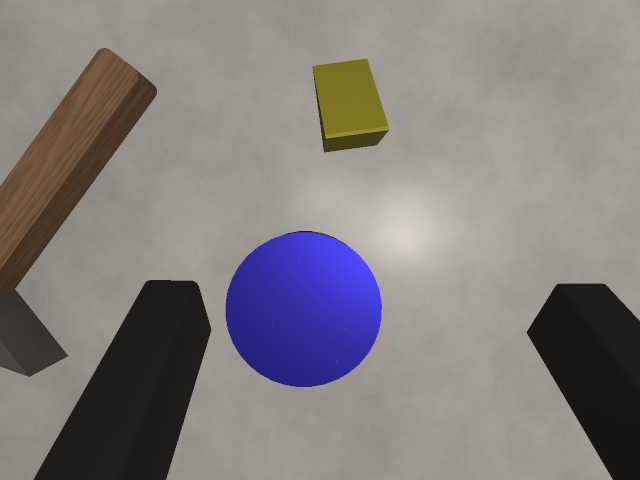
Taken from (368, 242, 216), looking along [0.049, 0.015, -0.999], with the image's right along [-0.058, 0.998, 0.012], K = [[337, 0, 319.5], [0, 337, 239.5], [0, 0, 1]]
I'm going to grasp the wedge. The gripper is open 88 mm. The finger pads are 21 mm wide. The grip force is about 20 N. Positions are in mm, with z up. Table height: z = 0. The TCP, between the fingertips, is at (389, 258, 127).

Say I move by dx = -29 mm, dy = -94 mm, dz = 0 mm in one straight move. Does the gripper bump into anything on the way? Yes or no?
No

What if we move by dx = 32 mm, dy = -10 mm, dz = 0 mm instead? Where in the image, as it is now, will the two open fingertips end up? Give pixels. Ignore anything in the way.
(165, 422) and (491, 422)

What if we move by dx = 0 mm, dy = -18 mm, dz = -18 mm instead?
(167, 288) and (444, 290)

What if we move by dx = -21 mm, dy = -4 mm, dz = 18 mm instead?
(162, 227) and (579, 231)

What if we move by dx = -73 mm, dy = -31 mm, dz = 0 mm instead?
(96, 12) and (443, 18)

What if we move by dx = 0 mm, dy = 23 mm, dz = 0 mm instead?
(294, 310) and (622, 312)

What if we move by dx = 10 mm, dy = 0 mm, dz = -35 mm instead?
(235, 307) and (472, 309)

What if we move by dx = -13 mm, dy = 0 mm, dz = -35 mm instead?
(239, 246) and (478, 248)
